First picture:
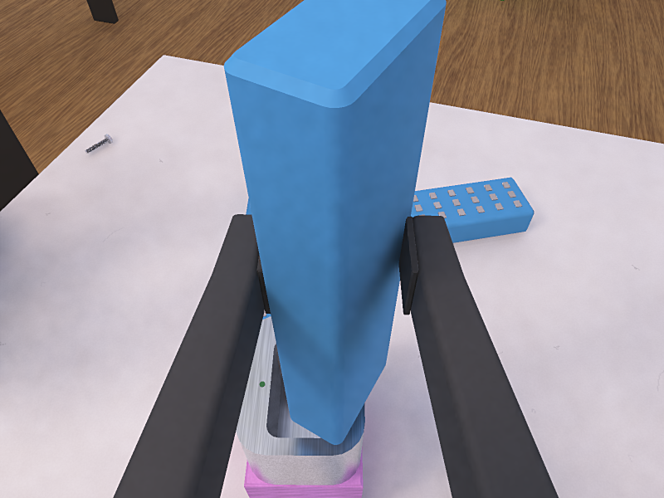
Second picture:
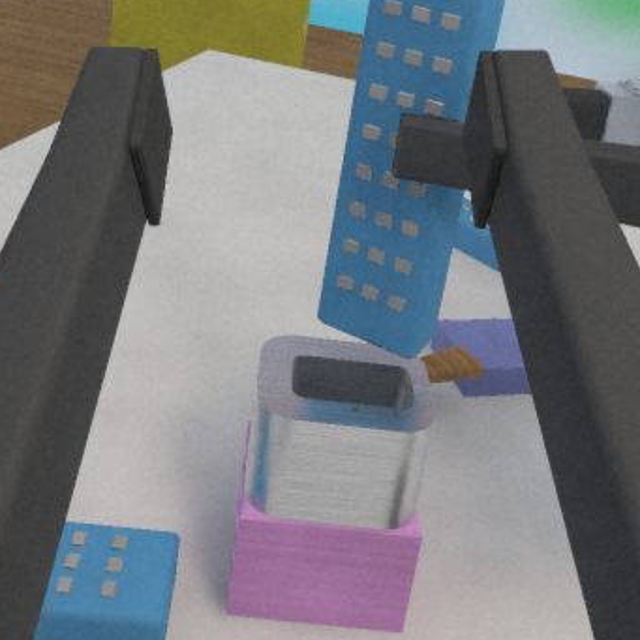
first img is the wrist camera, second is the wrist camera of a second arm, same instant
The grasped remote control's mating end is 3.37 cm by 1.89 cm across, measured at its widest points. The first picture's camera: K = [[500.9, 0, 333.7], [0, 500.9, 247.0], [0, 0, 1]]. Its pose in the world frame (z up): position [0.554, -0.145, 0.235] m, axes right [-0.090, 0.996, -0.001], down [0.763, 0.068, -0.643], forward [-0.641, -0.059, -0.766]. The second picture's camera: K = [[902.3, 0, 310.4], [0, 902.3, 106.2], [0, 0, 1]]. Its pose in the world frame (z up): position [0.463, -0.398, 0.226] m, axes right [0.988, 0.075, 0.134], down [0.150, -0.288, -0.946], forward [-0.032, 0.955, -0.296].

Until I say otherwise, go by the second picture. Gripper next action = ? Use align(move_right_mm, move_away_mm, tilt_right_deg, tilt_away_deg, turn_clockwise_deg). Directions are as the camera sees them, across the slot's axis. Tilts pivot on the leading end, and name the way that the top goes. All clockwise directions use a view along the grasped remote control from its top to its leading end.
align(-3.9, -13.9, -1, 0, -29)

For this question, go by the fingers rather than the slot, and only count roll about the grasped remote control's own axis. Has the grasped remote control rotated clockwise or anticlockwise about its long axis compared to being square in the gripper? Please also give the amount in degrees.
Clockwise, 29.5°
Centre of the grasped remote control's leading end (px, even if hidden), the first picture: (339, 388)
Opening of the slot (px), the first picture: (301, 384)
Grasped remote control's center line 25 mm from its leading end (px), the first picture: (340, 352)
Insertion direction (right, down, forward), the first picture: [0.00, 0.64, 0.77]
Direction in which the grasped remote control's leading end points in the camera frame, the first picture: [0.00, 0.64, 0.77]
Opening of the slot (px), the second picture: (352, 381)
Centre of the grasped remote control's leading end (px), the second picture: (374, 329)
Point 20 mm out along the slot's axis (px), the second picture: (362, 322)
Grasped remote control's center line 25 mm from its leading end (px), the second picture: (388, 257)
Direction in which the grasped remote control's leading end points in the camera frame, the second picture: [-0.14, 0.94, 0.30]
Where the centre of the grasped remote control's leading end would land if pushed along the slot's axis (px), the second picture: (369, 358)
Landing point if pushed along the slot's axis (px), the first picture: (339, 401)
